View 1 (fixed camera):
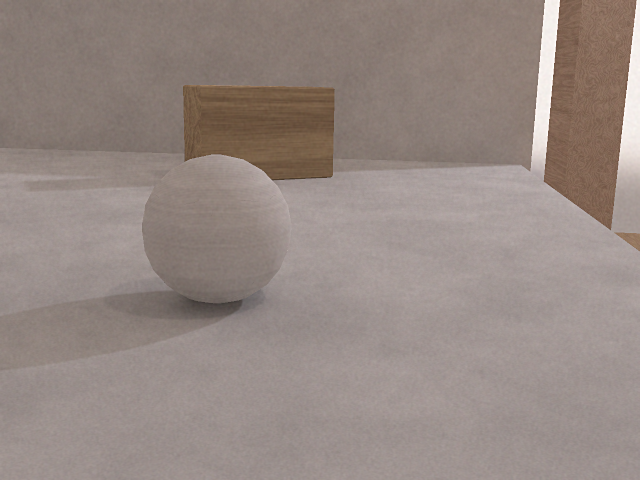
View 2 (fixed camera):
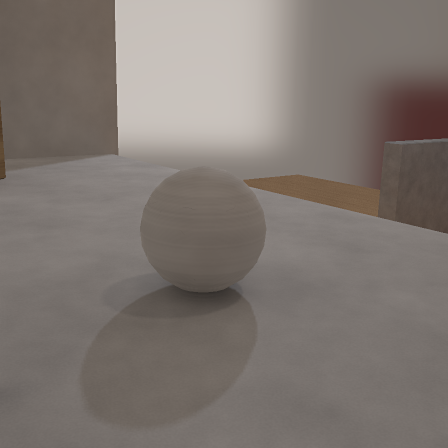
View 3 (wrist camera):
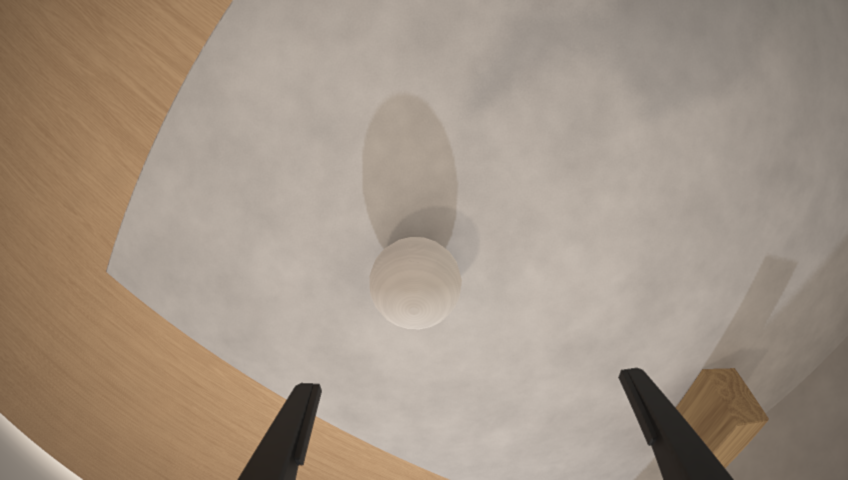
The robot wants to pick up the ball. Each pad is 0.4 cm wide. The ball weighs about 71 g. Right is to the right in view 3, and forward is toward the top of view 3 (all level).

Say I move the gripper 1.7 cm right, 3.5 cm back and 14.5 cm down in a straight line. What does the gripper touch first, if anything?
The ball
